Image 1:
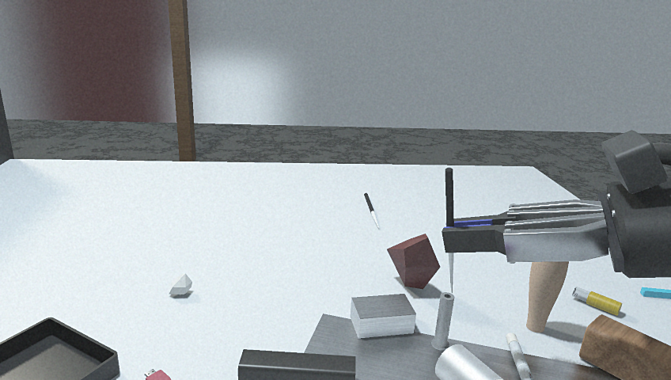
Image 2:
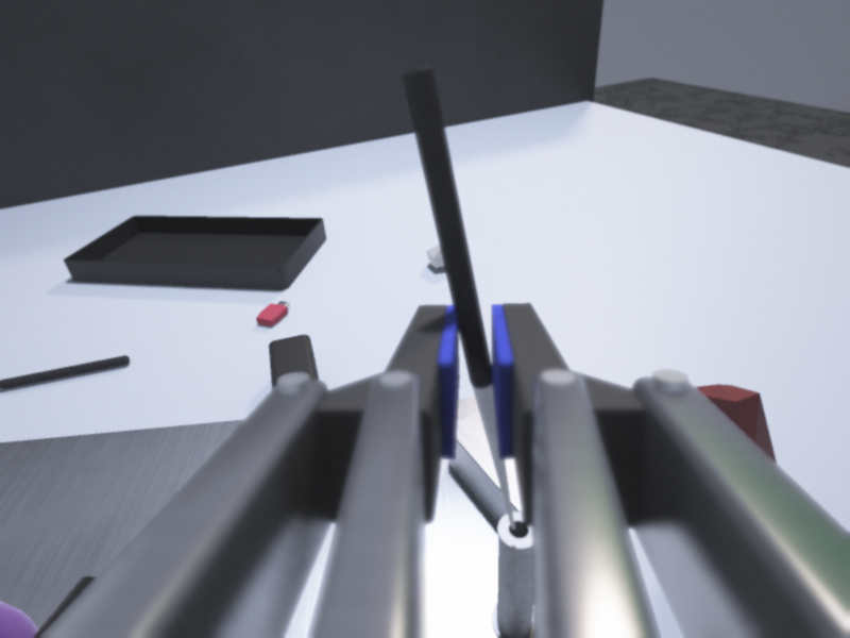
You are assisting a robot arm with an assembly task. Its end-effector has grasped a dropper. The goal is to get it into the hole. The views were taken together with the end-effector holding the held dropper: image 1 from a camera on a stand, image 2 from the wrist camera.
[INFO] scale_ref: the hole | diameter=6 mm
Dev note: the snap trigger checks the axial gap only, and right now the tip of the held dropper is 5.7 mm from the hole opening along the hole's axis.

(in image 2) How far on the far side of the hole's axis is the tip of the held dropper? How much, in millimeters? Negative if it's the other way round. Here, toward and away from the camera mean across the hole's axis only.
-3.6
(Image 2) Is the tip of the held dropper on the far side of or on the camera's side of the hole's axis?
camera's side
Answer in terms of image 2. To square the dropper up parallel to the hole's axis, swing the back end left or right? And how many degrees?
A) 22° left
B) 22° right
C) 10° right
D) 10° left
C
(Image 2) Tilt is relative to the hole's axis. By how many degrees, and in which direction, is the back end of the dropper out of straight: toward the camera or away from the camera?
6°, away from the camera
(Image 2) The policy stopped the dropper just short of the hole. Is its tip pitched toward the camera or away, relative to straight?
Its tip is pitched toward the camera.
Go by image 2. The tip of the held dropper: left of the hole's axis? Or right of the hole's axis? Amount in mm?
1.6 mm left
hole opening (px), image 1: (447, 296)
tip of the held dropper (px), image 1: (451, 292)
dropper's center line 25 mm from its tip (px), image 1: (451, 269)
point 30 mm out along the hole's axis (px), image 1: (452, 266)
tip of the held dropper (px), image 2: (513, 527)
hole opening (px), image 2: (518, 529)
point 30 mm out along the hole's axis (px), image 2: (522, 459)
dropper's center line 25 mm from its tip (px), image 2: (498, 459)
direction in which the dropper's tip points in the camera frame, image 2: [0.22, 0.88, 0.43]
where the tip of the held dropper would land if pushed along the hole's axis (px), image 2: (512, 539)
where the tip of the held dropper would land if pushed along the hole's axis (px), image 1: (451, 298)
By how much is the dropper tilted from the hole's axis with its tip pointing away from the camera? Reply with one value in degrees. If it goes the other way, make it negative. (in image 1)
+9
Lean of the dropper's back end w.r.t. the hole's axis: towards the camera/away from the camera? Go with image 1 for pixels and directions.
towards
